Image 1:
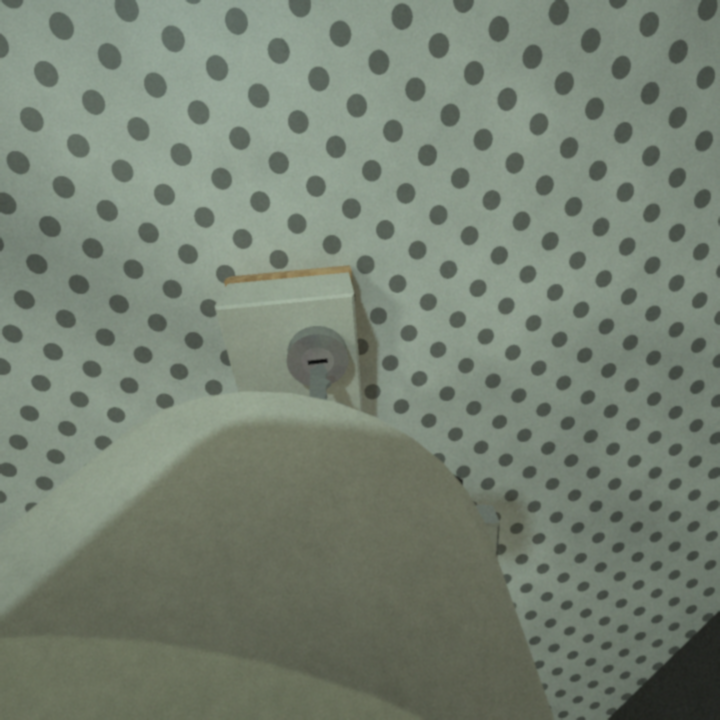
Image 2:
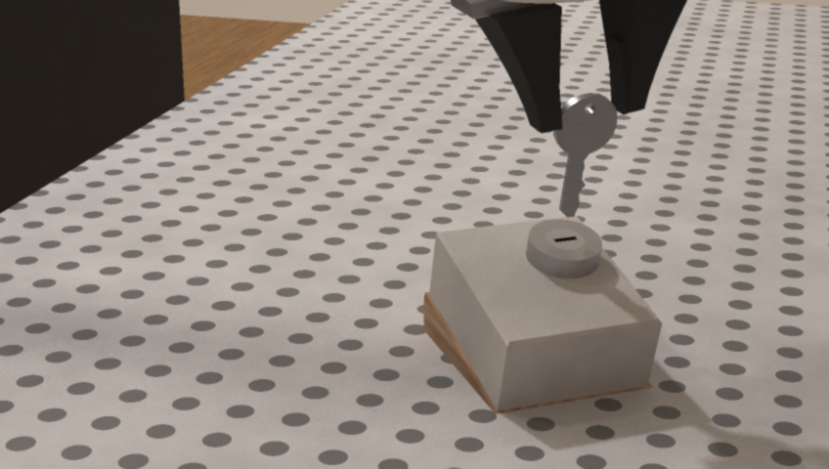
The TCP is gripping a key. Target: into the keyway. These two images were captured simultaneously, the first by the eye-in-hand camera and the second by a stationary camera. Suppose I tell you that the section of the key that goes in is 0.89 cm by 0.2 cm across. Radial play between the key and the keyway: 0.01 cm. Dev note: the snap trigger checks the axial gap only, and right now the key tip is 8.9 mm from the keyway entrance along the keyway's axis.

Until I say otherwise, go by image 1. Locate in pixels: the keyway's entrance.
[317, 361]

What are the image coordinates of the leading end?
[320, 366]

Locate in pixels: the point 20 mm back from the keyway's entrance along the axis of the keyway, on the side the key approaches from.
[318, 386]

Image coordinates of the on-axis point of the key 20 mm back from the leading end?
[321, 393]

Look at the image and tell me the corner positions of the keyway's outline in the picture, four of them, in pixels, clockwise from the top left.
[307, 360], [327, 358], [327, 362], [308, 364]

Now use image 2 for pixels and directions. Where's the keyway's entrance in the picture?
[565, 239]

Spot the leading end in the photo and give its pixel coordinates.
[569, 215]

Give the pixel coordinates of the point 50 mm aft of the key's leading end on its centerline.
[590, 98]

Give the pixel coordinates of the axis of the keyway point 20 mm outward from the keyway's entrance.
[573, 194]

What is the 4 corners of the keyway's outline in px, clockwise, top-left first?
[553, 239], [575, 236], [577, 239], [555, 242]

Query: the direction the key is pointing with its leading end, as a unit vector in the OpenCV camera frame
[-0.09, 0.83, 0.54]

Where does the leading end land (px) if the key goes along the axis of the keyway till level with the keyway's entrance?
[566, 235]

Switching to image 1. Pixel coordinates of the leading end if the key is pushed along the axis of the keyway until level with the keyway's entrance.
[320, 356]

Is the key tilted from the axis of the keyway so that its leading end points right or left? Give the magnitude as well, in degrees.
0 deg

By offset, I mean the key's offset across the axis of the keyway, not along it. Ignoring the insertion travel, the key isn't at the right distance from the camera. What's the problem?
It's too close to the camera.

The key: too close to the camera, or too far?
Too close
